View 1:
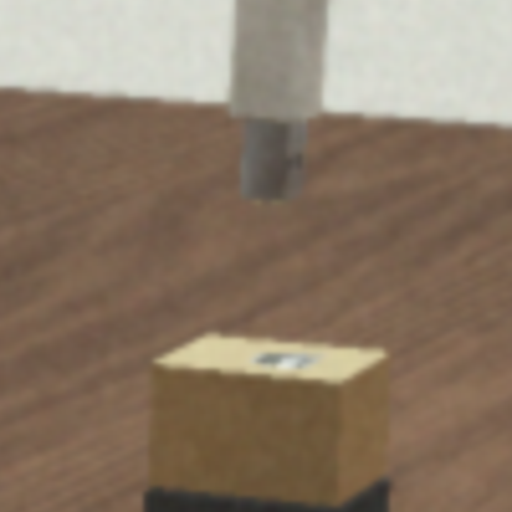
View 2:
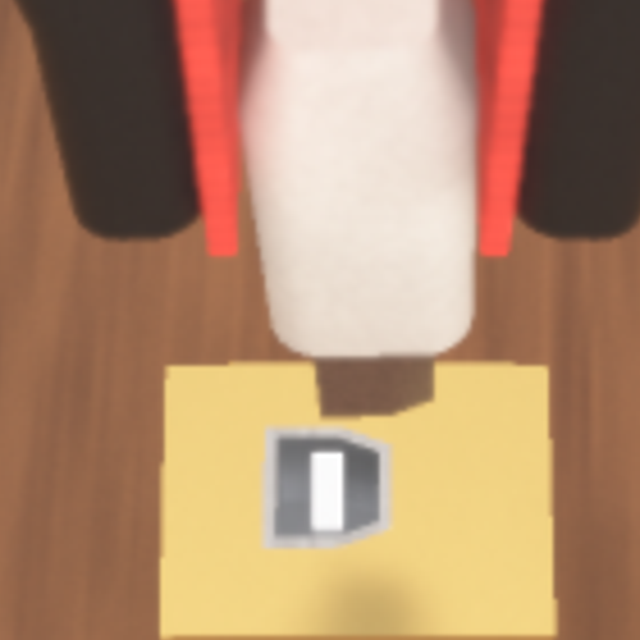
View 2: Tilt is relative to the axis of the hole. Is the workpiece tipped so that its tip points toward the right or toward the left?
Its tip points toward the right.

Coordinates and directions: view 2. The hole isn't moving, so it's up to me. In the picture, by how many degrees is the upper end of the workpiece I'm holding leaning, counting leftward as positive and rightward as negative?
2°

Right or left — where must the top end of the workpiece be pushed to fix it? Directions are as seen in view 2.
It must be pushed to the right.

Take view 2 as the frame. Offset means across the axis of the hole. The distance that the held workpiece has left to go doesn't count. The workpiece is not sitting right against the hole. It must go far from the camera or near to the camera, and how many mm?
Far from the camera, by 1.7 mm.

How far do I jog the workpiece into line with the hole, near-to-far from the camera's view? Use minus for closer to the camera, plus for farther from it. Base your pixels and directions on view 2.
+1.7 mm

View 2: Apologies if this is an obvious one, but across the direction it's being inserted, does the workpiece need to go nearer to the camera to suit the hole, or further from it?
further

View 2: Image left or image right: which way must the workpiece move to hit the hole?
Image left

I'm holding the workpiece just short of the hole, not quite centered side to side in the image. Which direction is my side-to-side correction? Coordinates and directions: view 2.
Leftward.

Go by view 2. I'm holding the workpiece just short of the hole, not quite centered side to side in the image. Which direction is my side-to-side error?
Rightward.
